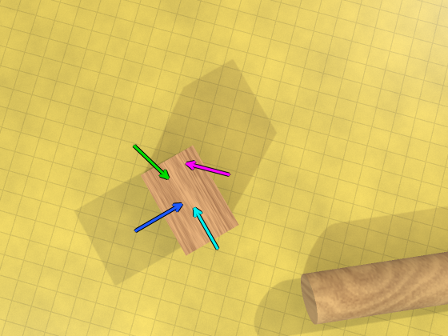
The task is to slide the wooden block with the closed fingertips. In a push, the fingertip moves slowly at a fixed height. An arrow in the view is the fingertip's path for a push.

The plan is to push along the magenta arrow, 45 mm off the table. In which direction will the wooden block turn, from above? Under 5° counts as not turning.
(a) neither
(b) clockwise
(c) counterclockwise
c
